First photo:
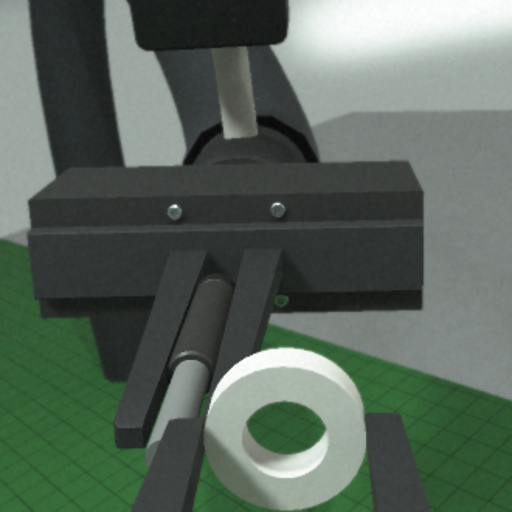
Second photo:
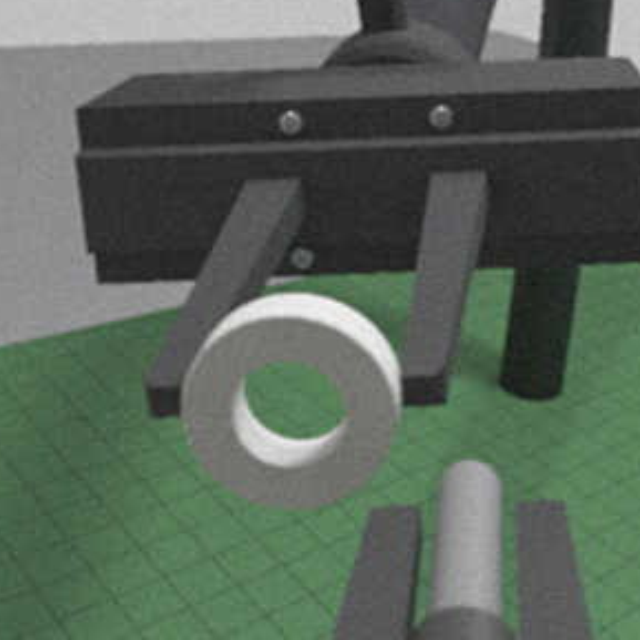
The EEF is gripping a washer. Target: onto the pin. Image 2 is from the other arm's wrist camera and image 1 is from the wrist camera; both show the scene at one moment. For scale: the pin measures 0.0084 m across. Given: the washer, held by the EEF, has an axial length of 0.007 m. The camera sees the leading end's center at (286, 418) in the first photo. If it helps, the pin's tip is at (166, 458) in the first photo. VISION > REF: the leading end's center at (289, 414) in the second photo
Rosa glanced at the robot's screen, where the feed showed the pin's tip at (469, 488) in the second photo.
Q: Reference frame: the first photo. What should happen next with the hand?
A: Shift the washer 21.2 mm to the left and 15.2 mm away from the viewer. Then guide it straight on.
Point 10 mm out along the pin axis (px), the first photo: (155, 493)
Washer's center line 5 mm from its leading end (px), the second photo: (296, 396)
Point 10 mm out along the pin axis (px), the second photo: (471, 448)
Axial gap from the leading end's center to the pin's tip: 3.0 mm
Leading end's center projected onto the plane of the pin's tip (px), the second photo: (284, 426)
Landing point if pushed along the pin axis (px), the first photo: (287, 408)
